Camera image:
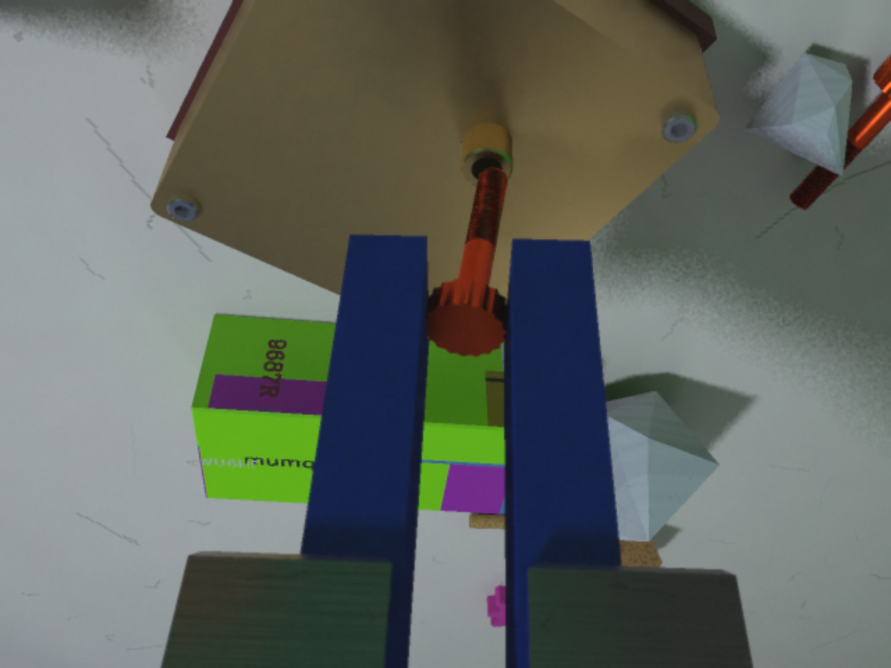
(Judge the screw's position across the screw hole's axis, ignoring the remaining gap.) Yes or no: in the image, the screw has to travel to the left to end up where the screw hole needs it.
Yes
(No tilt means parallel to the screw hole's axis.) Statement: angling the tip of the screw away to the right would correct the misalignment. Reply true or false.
false
